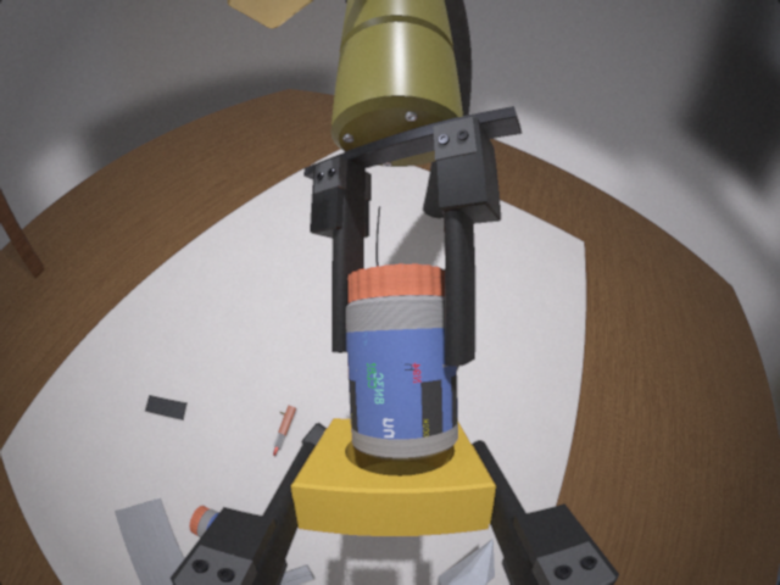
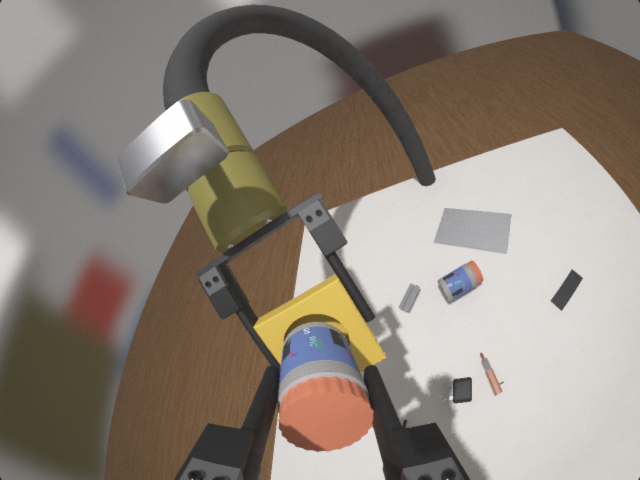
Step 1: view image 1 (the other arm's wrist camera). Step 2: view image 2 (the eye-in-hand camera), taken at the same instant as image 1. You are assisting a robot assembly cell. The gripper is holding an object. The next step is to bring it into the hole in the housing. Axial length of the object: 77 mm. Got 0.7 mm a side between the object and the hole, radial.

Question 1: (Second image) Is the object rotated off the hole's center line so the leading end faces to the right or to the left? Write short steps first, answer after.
Leading end at [315, 349]
50 mm back along its center line: [321, 392]
If it were straight, that would be at [315, 388]
The difference has a component of 6.5 px to the right
At about 1.79 px/mm, that's 6.5 / 1.79 = 3.6 mm
Its tail end leans asin(3.6 / 50) = 4° that way, so its leading end points to the left
So: left
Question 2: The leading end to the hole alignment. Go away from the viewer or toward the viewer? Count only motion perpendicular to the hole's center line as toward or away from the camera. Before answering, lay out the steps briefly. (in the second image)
The second image: leading end at [315, 349], hole at [316, 344]
The first image: leading end at [405, 441], hole at [399, 449]
Let g be the gap along the axis, d the offset away from the second image's camera, and s the offset to the right in the second image
s ≈ -0.9 mm
In the second image it looks 4.1 mm out along the axis: 0.44 g + 0.9 d = 4.1
In the first image it looks 3.5 mm out along the axis: 0.9 g + 0.38 d + 0.23 s = 3.5
Solving: g = 2.8 mm, d = 3.2 mm
So: toward
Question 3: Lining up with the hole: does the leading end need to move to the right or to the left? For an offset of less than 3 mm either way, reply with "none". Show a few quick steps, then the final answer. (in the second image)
Leading end at [315, 349], hole at [316, 344]
Gap along the axis ≈ 2.8 mm
Pushed straight in, it lands at [315, 348]
Its miss has a component of 1.2 px to the left
Scale that way ≈ 1.34 px/mm
Offset = 1.2 / 1.34 = 0.9 mm
So: none
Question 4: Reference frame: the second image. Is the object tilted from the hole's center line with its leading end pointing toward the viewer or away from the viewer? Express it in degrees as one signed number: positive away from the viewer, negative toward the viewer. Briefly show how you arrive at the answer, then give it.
Leading end at [315, 349]
50 mm back along its center line: [321, 392]
If it were straight, that would be at [315, 388]
The difference has a component of 3.8 px away from the viewer
At about 1.35 px/mm, that's 3.8 / 1.35 = 2.8 mm
Its tail end leans asin(2.8 / 50) = 3° that way, so its leading end points toward the viewer
So: -3
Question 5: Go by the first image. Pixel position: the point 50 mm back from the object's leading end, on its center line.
[401, 334]
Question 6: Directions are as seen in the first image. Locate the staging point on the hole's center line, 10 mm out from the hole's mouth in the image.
[399, 429]
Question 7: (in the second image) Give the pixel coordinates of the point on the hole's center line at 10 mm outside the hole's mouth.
[316, 350]
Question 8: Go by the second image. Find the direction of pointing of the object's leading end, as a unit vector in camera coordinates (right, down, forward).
[-0.09, -0.09, 0.99]
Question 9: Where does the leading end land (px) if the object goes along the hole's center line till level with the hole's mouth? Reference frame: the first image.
[405, 446]
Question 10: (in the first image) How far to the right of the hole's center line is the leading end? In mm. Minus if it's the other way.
2.4
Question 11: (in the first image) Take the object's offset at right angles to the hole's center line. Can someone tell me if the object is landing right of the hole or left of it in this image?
It's landing right of it.
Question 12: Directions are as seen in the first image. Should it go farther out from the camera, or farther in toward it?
Farther in toward the camera, 2.3 mm.
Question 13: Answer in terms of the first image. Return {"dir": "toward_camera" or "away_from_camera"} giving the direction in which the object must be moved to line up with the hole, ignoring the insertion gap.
{"dir": "toward_camera"}
